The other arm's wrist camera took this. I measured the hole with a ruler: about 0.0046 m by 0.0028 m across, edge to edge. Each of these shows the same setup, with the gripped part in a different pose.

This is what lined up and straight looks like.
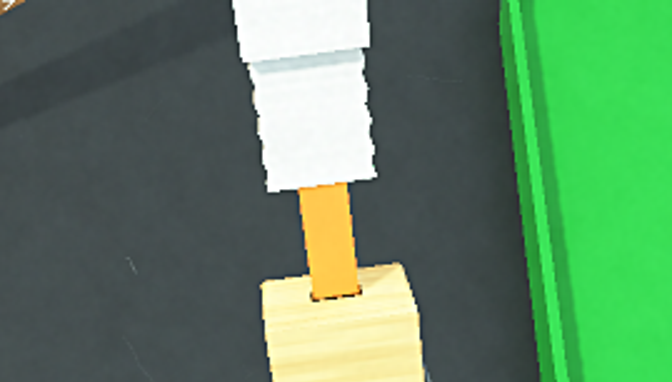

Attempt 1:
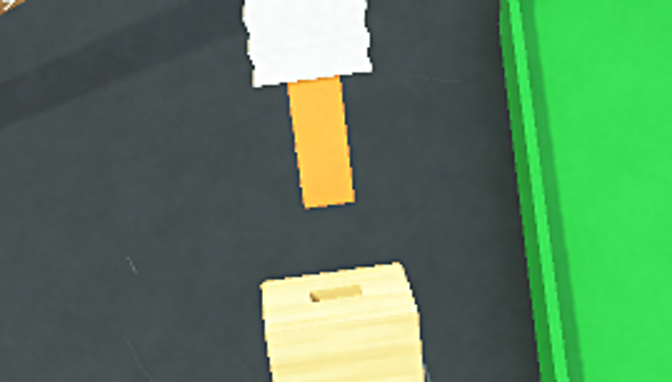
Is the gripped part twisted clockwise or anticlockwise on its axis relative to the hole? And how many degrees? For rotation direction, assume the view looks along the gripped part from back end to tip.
0°
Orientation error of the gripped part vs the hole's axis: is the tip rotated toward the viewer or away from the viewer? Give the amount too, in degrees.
0°

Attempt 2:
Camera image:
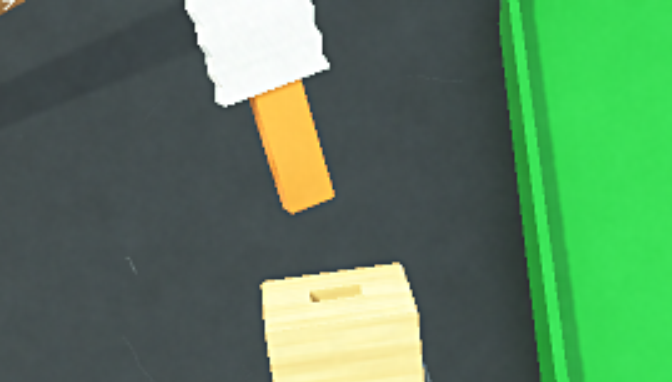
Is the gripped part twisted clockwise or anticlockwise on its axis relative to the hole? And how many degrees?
15° anticlockwise
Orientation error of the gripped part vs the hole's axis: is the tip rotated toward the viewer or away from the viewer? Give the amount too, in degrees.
2° toward

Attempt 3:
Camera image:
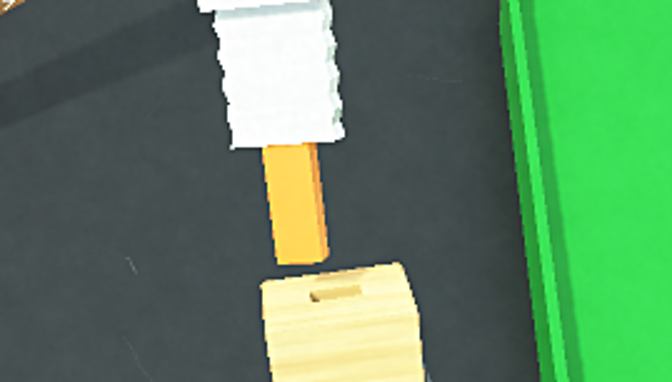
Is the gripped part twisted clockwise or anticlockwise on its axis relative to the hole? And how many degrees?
18° clockwise
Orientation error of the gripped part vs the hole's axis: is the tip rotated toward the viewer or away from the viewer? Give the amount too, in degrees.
8° toward

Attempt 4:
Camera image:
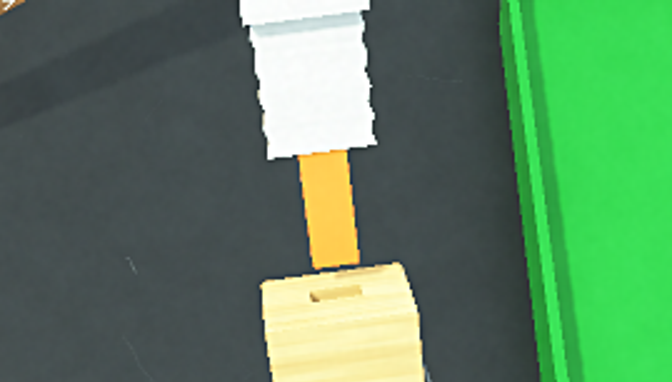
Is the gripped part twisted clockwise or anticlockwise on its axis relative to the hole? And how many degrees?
0°
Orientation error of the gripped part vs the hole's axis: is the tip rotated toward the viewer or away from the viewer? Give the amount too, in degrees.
3° toward

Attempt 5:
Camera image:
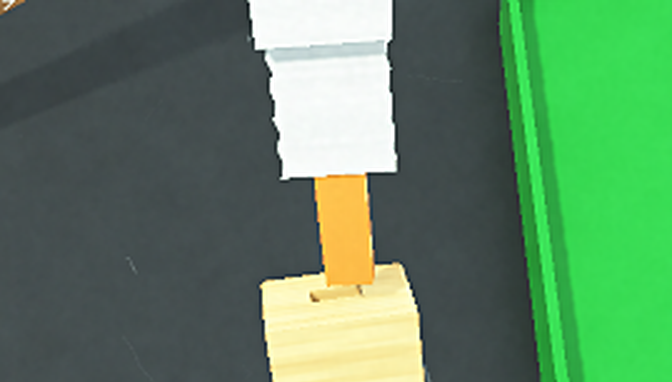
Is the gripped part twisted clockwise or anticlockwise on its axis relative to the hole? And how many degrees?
8° clockwise
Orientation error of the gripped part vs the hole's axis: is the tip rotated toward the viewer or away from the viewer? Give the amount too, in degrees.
6° away

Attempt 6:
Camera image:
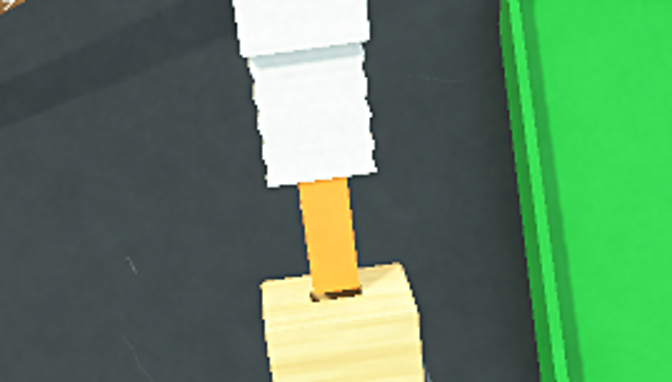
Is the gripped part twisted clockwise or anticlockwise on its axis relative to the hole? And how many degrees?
0°
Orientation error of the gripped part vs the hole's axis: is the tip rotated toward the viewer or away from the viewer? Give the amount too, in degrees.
0°

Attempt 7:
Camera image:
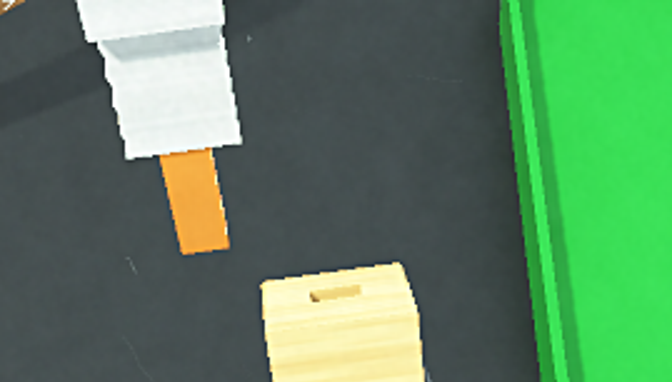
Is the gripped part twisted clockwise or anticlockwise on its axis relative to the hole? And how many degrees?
0°
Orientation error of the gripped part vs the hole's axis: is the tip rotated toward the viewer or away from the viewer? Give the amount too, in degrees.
17° away
